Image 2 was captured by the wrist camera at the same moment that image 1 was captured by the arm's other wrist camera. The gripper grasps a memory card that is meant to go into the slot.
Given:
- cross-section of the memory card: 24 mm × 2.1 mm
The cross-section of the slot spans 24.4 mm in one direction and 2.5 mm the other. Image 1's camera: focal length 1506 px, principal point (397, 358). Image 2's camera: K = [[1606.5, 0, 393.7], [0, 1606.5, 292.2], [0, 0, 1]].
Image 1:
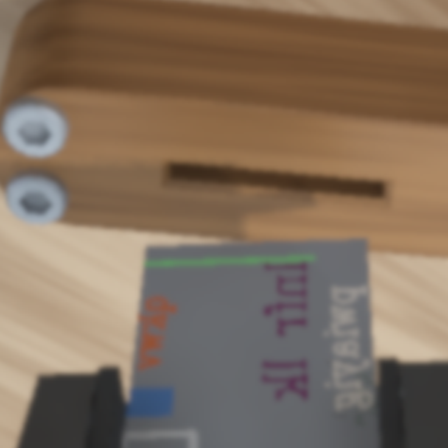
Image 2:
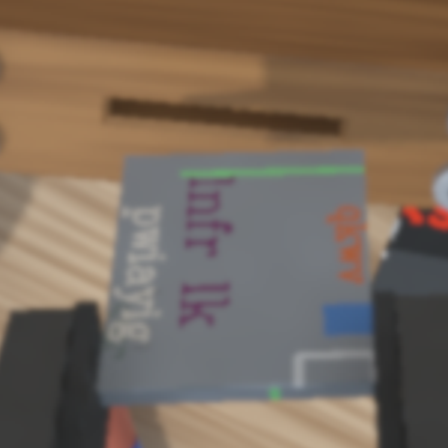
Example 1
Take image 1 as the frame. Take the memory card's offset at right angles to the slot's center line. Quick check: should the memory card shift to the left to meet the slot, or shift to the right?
It should shift to the right.
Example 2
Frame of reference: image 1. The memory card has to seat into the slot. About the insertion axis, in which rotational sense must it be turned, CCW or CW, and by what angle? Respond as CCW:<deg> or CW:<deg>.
CW:9
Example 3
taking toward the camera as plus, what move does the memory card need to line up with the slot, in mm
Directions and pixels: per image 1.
+2 mm
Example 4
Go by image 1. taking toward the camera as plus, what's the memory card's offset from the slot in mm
-2 mm
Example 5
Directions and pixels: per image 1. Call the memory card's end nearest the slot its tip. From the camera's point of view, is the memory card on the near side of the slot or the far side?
The far side.
